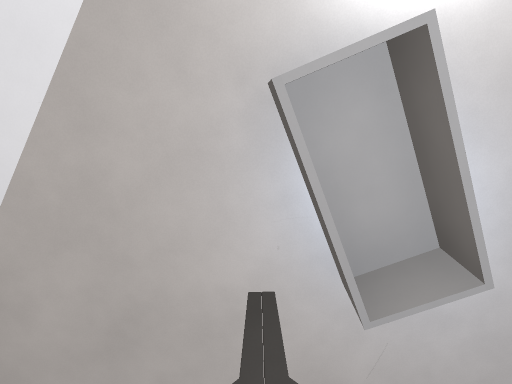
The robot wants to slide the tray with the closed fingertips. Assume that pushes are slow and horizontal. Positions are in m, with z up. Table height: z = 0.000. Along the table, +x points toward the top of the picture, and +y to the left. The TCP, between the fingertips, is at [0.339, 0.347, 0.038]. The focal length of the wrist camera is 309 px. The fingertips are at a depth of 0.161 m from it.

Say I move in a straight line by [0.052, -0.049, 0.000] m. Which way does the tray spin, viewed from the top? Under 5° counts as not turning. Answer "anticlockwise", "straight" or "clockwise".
straight

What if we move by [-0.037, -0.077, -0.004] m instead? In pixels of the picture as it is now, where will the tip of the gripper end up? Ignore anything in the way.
[397, 353]

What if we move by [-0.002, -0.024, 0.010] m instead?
[311, 318]
